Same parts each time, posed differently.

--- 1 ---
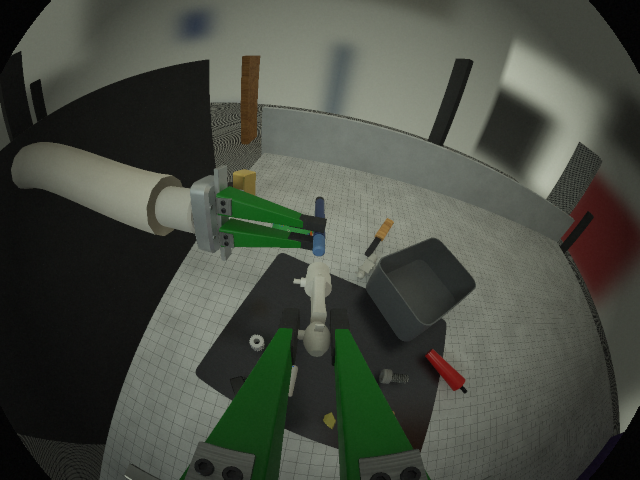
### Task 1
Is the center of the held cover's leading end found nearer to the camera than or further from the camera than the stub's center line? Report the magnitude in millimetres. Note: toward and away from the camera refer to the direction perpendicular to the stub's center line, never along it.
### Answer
0.0 mm
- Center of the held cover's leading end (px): [318, 270]

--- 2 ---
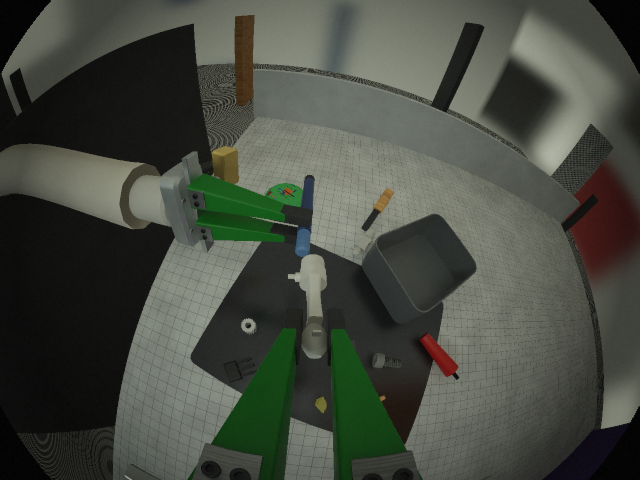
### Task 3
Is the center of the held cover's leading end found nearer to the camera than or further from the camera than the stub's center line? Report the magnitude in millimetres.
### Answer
2.9 mm further
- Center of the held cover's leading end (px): [312, 262]

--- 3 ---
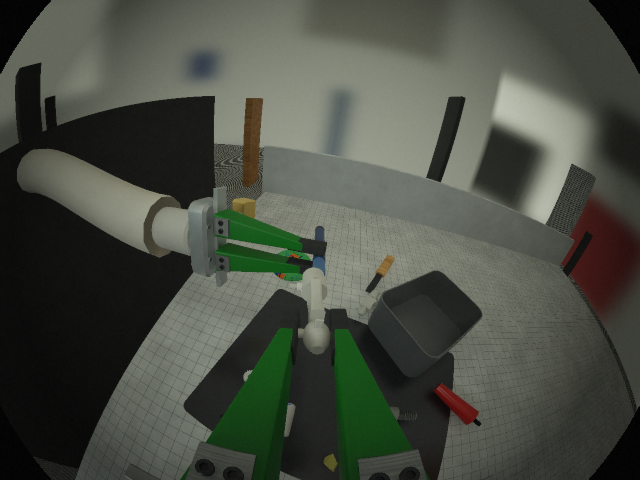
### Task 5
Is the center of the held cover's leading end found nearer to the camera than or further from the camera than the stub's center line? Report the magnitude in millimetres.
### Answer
0.9 mm nearer
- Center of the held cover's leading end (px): [313, 276]

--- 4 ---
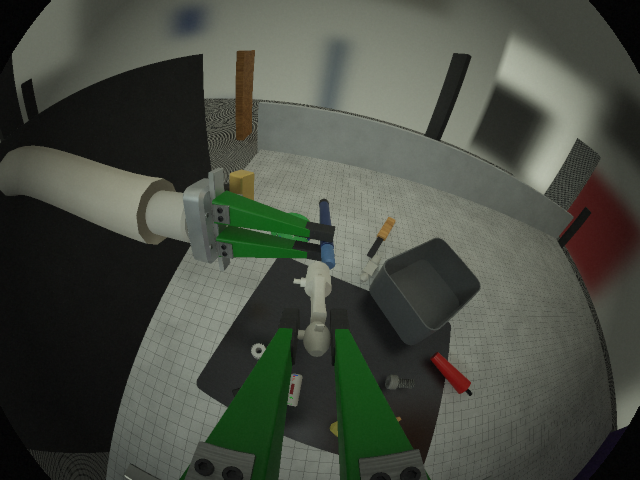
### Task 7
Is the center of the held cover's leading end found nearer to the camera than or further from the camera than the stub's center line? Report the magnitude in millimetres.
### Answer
1.1 mm further
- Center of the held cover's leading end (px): [318, 270]

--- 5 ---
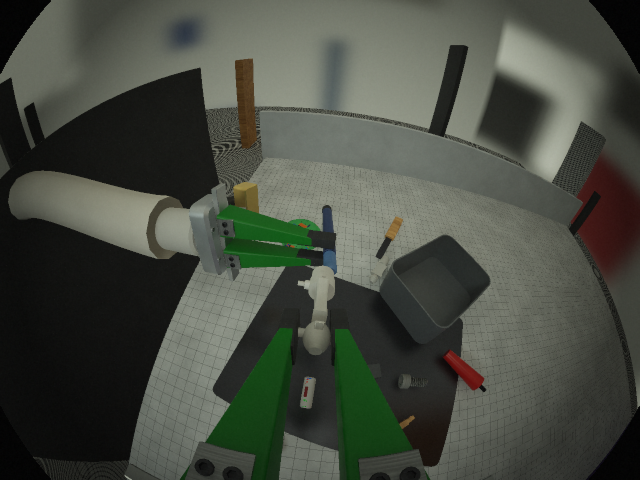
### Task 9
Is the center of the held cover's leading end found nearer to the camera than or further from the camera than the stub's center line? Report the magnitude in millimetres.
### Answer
2.8 mm nearer
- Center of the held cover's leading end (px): [323, 274]

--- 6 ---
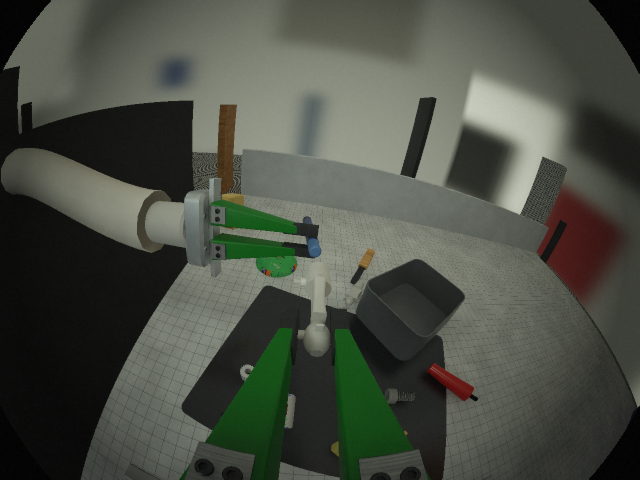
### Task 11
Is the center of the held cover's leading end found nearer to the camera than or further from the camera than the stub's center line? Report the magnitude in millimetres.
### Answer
5.0 mm further
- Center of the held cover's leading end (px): [318, 270]

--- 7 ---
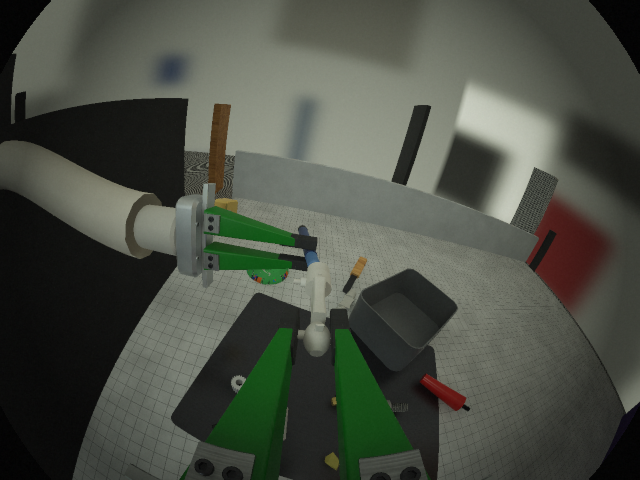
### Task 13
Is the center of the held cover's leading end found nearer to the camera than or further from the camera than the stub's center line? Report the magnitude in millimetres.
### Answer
2.4 mm nearer
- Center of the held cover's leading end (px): [318, 270]

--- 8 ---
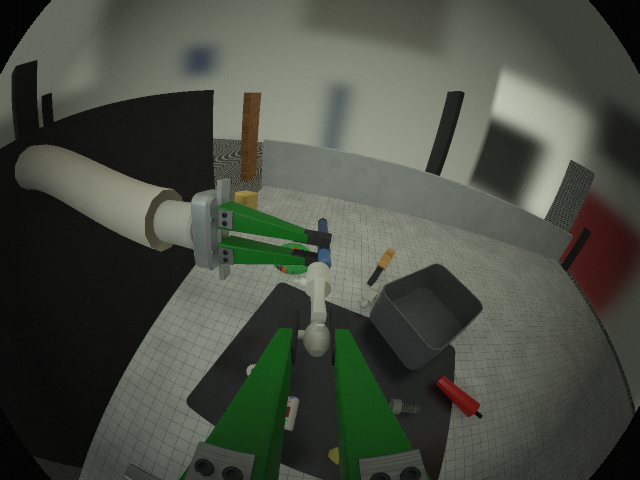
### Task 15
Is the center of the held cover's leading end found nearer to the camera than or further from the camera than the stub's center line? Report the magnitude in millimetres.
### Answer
0.7 mm nearer
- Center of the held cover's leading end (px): [318, 270]
